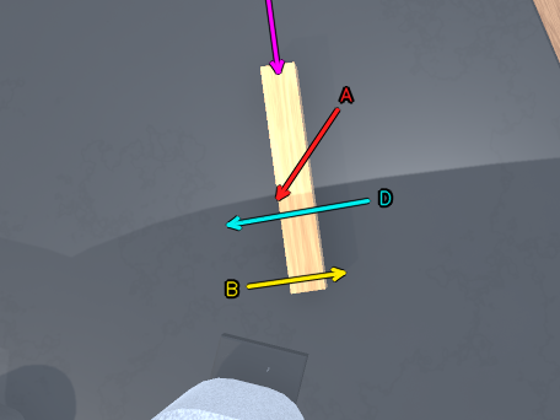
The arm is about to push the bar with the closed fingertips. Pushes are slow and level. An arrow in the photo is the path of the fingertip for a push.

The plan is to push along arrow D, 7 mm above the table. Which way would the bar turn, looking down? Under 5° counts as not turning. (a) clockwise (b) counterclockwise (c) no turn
a
